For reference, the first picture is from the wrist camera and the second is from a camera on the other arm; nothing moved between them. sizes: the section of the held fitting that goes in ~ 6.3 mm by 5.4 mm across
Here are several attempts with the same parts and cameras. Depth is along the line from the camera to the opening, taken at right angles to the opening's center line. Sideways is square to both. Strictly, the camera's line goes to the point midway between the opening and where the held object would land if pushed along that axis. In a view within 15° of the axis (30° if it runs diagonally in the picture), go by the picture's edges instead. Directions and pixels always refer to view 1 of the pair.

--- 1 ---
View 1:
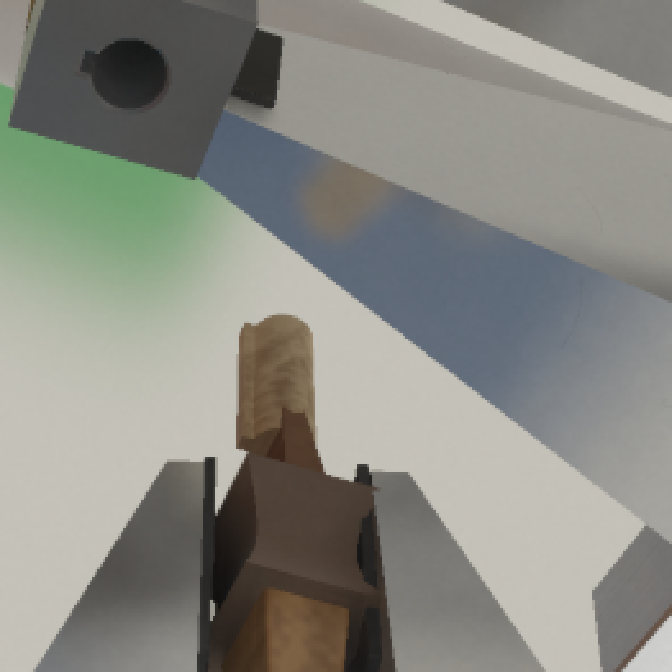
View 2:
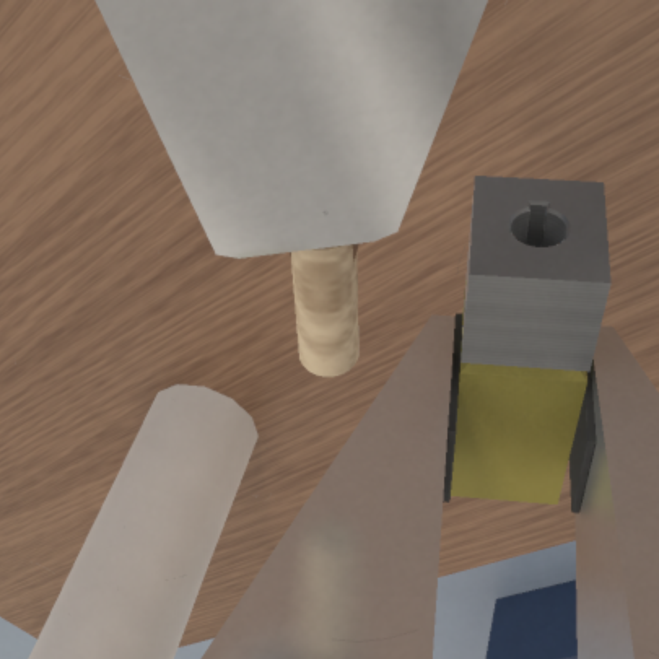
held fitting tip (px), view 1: (280, 339)
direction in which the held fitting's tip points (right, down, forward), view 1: [0.11, -0.72, 0.69]
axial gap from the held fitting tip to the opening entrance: 0.2 mm

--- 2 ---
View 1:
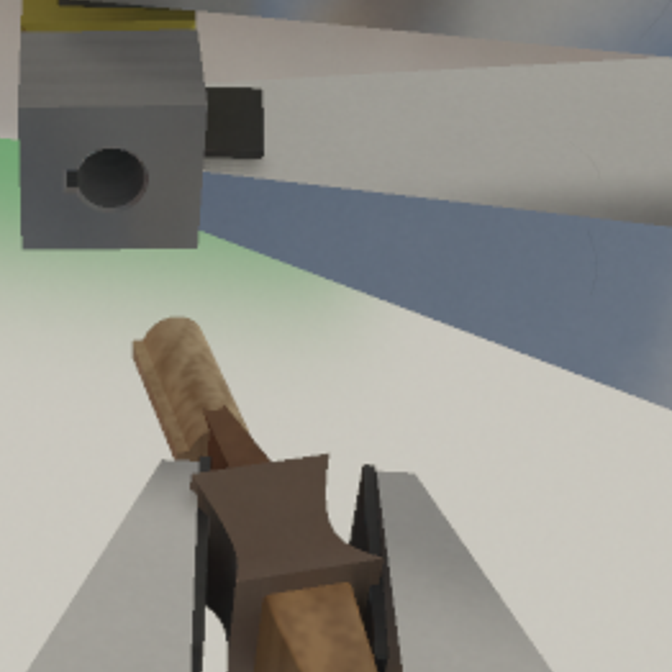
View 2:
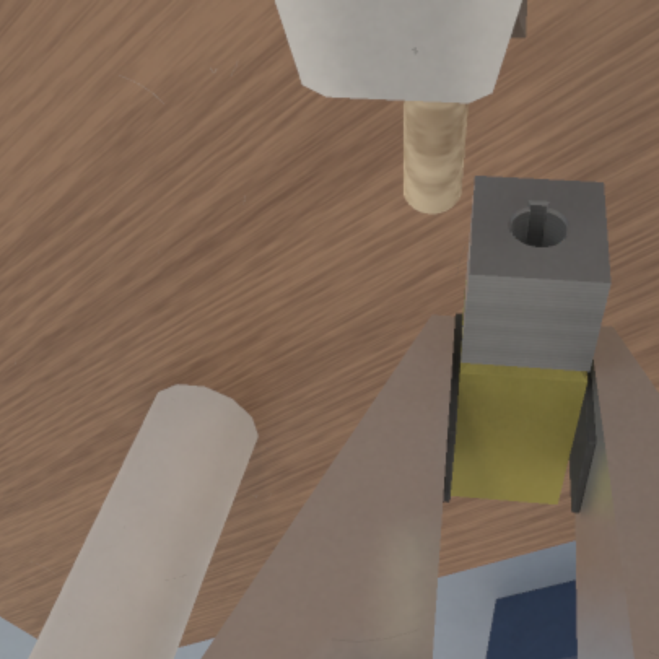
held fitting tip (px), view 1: (171, 341)
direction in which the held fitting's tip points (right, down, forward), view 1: [-0.19, -0.70, 0.69]
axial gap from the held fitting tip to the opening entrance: 7.9 mm

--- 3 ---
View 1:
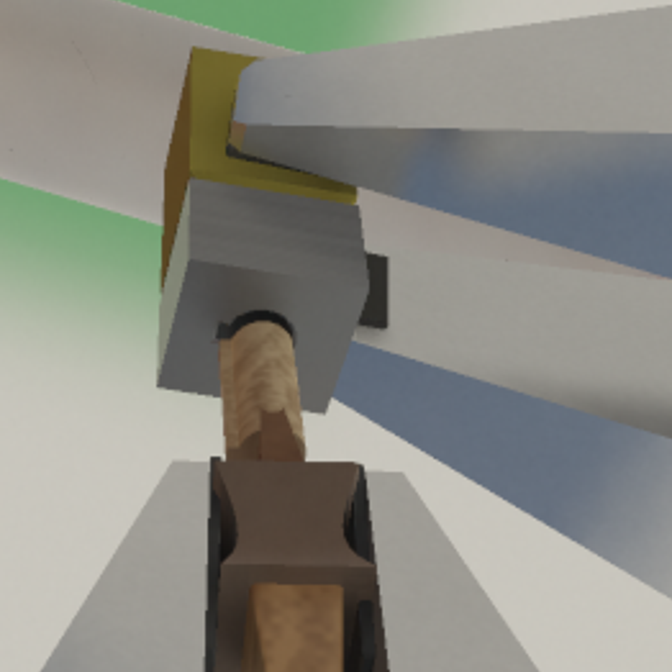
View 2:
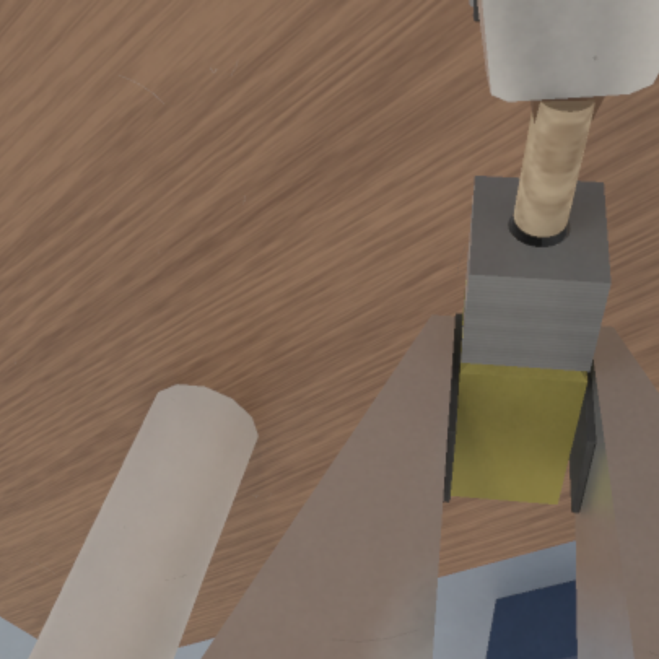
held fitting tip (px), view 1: (260, 347)
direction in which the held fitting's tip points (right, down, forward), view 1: [0.06, -0.68, 0.73]
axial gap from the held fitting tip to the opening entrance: 1.0 mm

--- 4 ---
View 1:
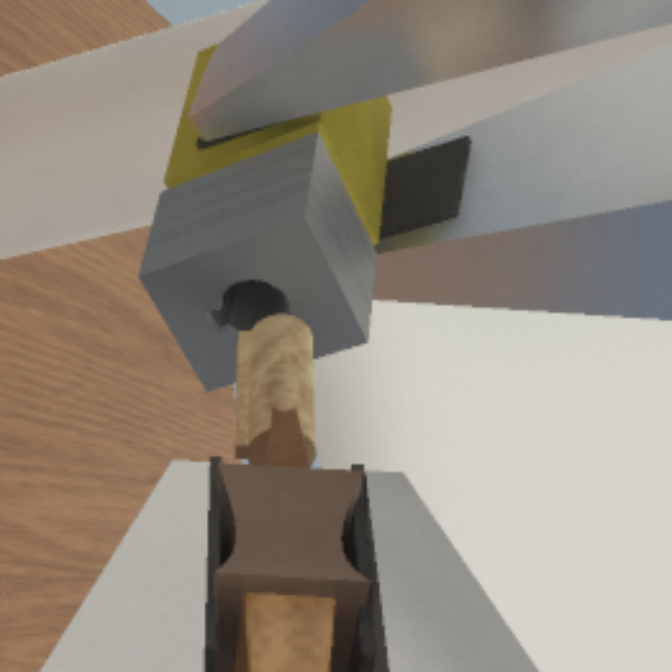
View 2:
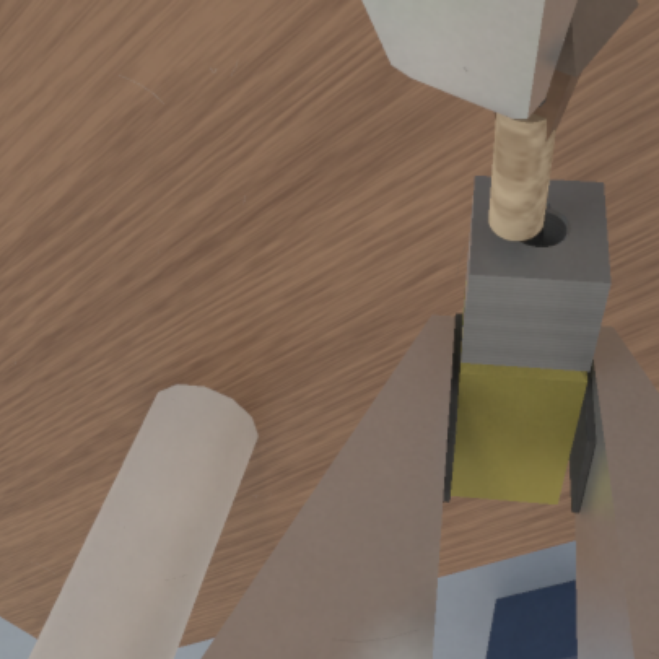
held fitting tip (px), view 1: (280, 339)
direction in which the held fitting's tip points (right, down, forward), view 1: [0.11, -0.72, 0.69]
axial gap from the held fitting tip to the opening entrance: 1.8 mm

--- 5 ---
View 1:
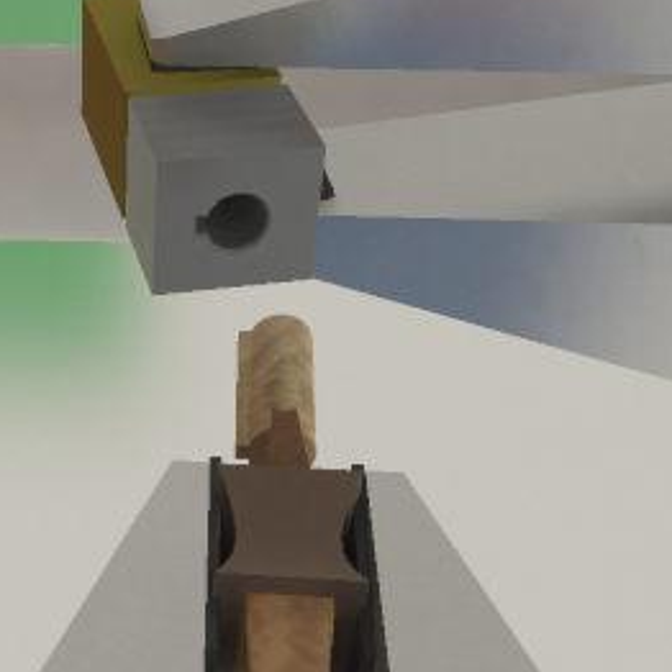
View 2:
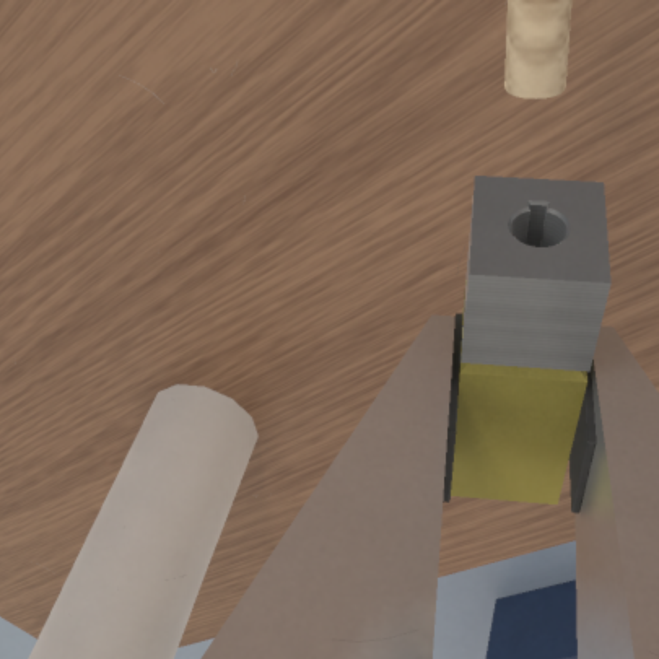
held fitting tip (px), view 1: (280, 339)
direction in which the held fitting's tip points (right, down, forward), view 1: [0.11, -0.72, 0.69]
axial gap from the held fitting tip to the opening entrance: 16.0 mm
